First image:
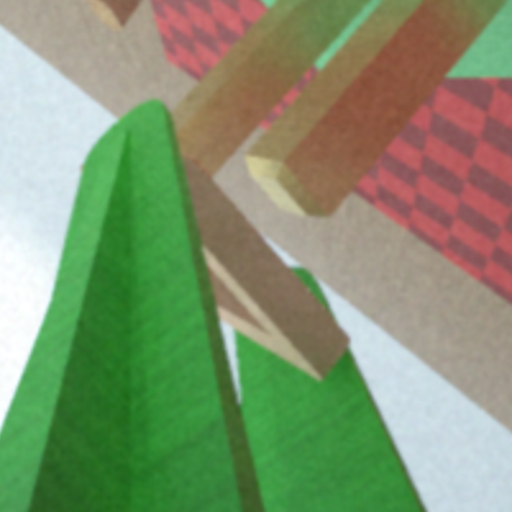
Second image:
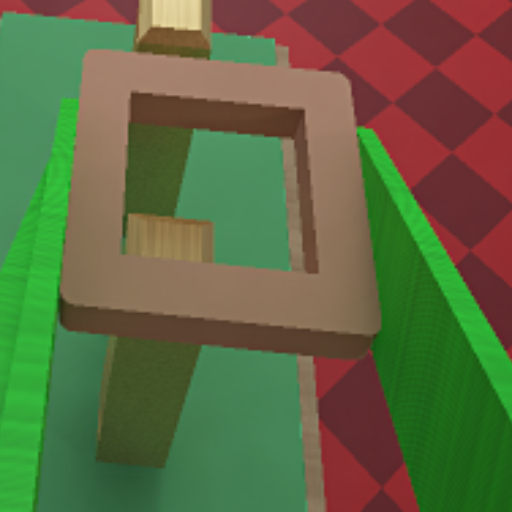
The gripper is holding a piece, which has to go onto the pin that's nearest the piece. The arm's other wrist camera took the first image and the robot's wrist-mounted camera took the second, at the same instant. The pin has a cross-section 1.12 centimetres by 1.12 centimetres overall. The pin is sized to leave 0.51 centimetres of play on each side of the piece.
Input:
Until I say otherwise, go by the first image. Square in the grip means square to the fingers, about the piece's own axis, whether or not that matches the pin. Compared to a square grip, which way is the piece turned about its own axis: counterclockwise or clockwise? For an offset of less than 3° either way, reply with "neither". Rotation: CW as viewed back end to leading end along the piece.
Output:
neither

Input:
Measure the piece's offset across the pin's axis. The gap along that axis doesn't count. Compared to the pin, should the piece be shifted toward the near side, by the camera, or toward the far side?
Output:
Toward the far side, 1 mm.

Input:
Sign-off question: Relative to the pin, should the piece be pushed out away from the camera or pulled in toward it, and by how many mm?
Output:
Out away from the camera, 1 mm

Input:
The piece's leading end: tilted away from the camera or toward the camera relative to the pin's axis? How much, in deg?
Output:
0°

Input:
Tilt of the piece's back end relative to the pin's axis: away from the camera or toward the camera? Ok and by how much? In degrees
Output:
0°

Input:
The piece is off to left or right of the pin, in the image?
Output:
Left

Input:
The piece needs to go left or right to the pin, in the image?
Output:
Right

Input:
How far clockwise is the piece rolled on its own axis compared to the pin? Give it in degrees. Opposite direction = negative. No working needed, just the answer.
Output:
0

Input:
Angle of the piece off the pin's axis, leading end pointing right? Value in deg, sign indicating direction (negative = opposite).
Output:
0

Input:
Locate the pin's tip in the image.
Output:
[277, 194]

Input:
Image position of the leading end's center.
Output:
[217, 229]

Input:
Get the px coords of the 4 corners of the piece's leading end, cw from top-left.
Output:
[104, 137], [194, 157], [357, 344], [233, 283]

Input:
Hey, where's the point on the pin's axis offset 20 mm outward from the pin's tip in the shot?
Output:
[189, 297]

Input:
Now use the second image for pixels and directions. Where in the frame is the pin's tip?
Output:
[171, 249]

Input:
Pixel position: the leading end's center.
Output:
[210, 206]

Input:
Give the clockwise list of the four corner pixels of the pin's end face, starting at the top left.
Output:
[143, 219], [201, 225], [201, 280], [141, 274]

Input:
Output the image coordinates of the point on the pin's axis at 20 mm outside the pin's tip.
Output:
[191, 161]

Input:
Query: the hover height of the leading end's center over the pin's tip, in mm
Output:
10 mm

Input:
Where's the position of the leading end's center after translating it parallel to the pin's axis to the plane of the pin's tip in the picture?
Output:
[199, 250]

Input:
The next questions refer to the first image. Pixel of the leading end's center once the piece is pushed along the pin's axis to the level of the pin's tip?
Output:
[262, 177]

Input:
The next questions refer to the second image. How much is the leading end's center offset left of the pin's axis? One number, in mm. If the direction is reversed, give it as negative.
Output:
-3

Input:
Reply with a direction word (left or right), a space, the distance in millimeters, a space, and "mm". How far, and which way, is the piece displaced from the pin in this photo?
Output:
right 3 mm
